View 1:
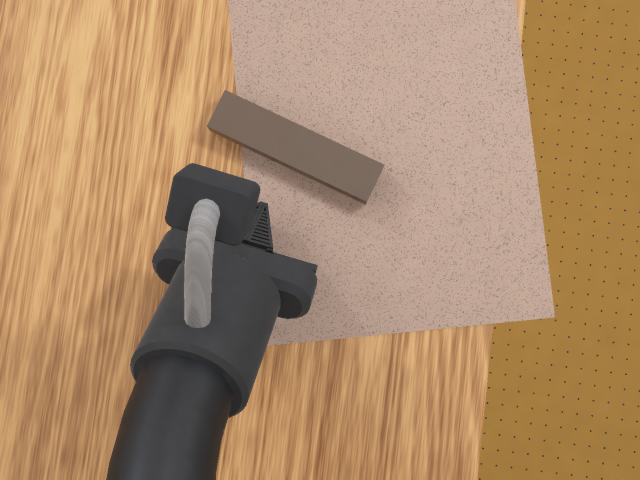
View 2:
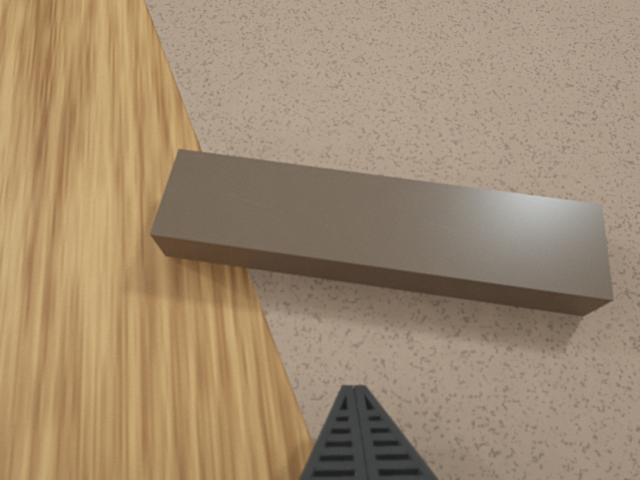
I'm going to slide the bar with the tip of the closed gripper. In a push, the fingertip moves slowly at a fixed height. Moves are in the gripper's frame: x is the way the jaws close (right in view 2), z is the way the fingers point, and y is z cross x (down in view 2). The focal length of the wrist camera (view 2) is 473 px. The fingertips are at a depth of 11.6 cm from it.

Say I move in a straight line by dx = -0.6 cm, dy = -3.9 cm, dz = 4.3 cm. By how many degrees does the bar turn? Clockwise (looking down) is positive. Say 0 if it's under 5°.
22
